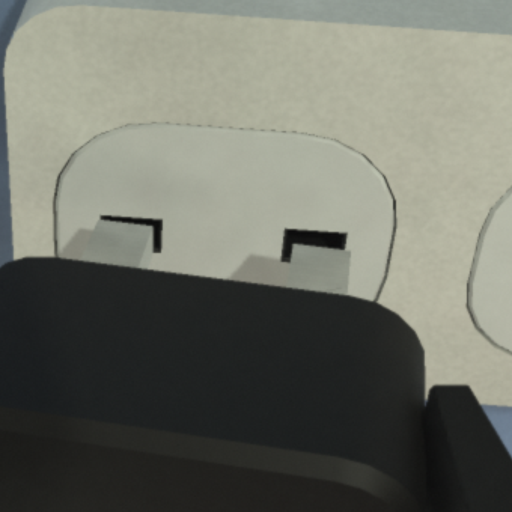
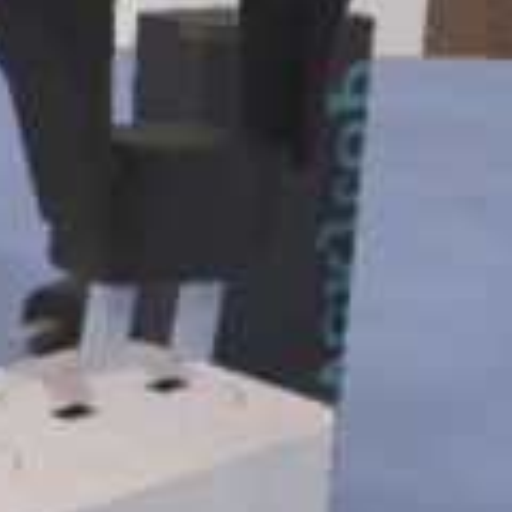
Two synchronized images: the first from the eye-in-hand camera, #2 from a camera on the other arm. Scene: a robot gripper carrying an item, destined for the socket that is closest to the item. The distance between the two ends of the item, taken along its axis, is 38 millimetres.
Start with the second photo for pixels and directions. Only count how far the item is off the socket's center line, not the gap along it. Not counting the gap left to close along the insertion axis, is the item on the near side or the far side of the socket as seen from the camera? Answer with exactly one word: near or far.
near

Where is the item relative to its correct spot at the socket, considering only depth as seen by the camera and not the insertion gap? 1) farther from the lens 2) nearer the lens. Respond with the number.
2

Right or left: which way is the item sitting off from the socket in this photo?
right

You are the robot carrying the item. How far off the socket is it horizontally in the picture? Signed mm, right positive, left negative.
+3.7 mm

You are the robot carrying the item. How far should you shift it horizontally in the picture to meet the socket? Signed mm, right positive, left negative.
-3.7 mm

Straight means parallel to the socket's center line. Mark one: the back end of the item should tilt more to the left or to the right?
left

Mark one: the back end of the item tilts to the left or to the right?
right

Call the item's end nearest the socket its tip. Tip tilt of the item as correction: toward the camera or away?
As correction, the tip should be tilted 3° away from the camera.
